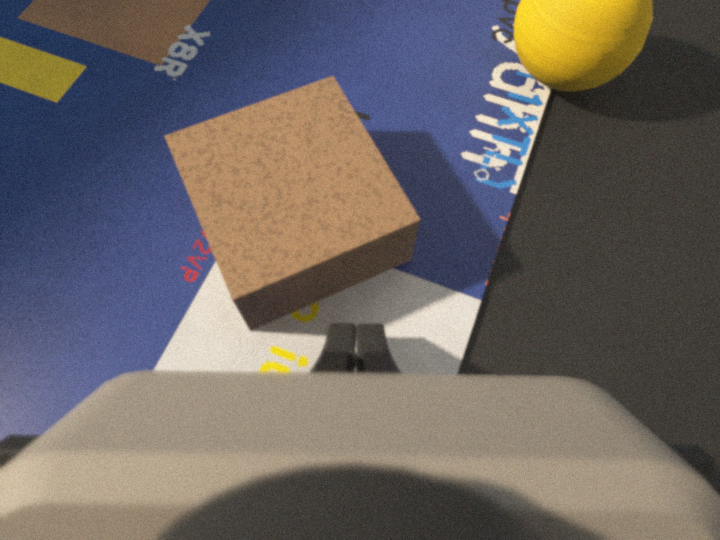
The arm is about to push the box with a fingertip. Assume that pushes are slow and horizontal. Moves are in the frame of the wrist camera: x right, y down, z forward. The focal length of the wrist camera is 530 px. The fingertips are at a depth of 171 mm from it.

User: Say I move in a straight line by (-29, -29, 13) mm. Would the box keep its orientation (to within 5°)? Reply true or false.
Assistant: false
